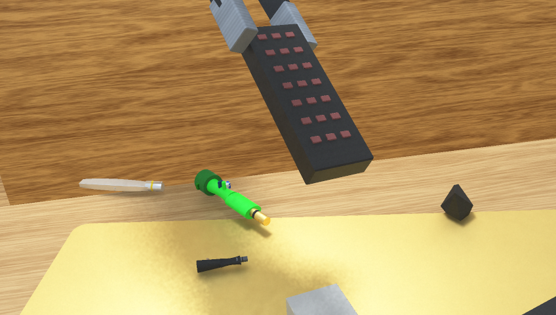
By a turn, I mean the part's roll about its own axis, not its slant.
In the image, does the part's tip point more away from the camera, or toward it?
Toward

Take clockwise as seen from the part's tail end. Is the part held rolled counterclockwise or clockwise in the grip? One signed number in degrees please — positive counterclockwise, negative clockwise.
-19
